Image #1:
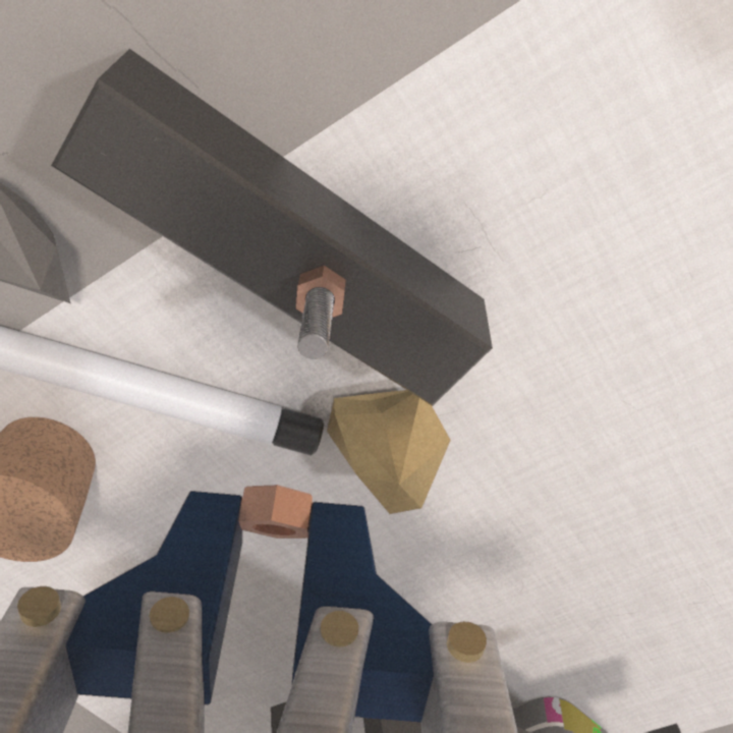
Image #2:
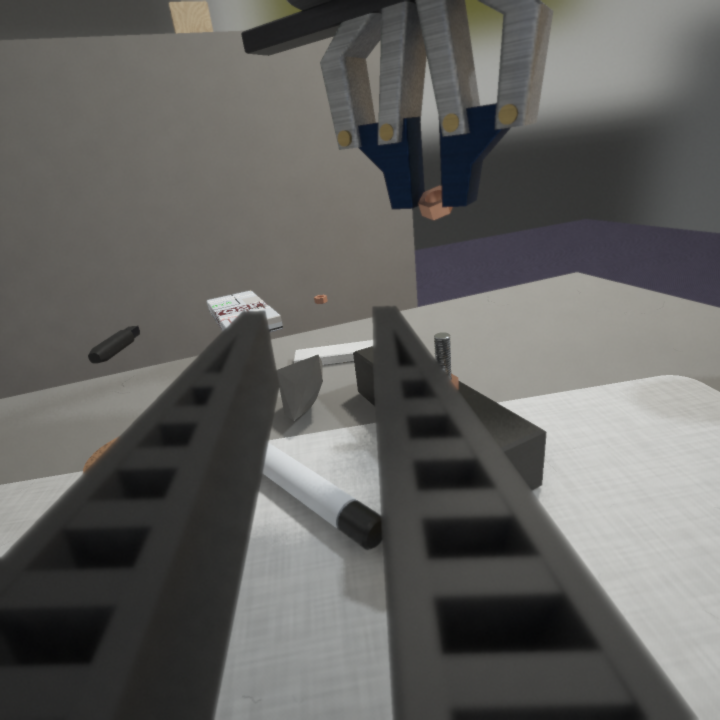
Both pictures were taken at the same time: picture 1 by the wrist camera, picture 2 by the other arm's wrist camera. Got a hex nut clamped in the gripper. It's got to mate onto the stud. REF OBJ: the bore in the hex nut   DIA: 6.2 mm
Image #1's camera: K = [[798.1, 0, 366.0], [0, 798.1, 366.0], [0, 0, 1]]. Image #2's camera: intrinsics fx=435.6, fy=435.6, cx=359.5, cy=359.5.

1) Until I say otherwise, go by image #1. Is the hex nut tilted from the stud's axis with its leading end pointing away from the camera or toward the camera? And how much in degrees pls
30° toward
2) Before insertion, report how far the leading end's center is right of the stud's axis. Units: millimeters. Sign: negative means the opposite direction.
-1.4
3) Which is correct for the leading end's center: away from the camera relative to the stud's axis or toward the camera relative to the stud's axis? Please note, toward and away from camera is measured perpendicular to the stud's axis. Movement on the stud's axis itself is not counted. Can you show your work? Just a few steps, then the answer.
Image #1: leading end at (279, 494), stud at (312, 347)
Image #2: leading end at (438, 209), stud at (442, 335)
Let g be the gap along the axis, d the offset away from image #1's camera, and s the offset to the right in image #1
s ≈ -1.4 mm
In image #1 it looks 21.7 mm out along the axis: 0.57 g + 0.82 d + 0.01 s = 21.7
In image #2 it looks 40.9 mm out along the axis: 0.93 g - 0.34 d - 0.17 s = 40.9
Solving: g = 42.6 mm, d = -3.1 mm
Answer: toward
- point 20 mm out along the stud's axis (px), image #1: (302, 413)
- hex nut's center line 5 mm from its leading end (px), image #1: (274, 529)
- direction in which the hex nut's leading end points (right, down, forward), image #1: [0.11, -0.90, 0.42]
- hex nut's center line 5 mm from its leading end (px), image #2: (434, 196)
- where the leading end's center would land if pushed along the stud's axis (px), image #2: (442, 331)
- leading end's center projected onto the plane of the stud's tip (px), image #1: (307, 332)
